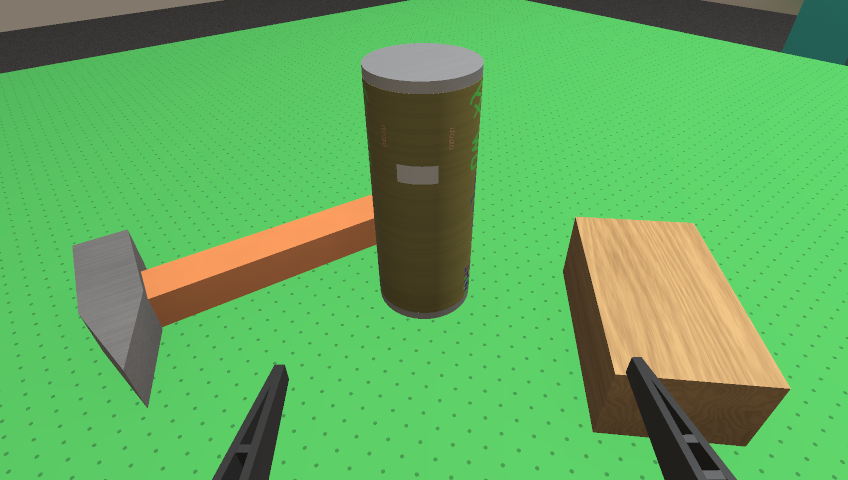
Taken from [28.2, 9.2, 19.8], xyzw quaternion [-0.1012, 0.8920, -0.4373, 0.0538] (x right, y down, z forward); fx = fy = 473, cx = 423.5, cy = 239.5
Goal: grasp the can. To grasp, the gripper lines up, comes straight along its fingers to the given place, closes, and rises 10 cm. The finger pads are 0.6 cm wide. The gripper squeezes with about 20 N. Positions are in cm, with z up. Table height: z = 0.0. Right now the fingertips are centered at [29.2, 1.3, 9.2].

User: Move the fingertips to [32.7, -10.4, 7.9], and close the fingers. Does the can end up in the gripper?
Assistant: Yes.
